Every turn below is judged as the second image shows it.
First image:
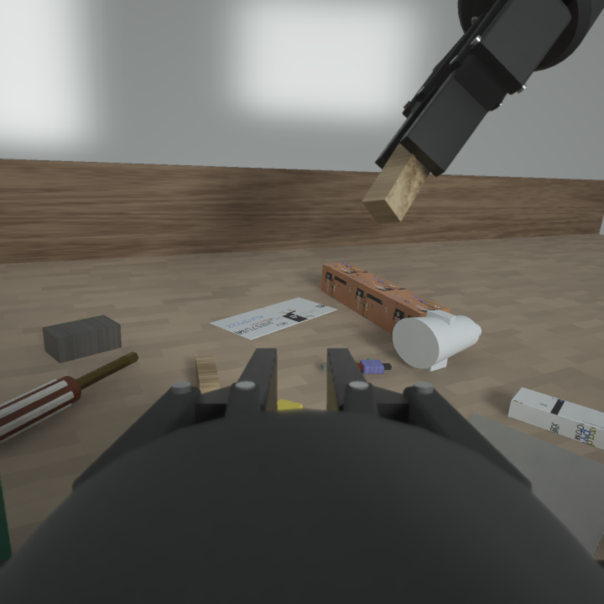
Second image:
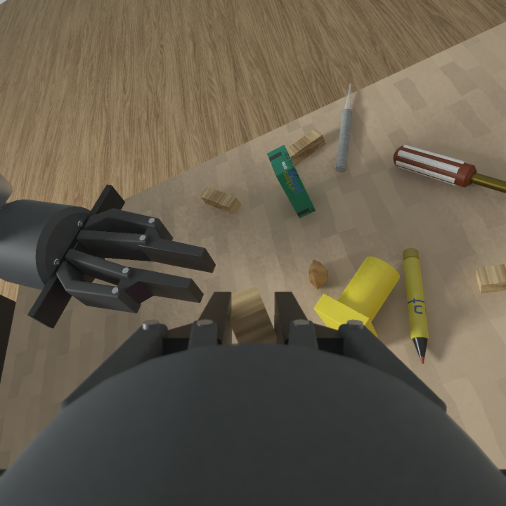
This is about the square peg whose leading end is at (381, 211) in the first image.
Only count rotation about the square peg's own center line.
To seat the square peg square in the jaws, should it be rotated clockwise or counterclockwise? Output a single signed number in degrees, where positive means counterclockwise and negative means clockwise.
-22

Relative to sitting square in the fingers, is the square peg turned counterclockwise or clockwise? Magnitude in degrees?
22° counterclockwise
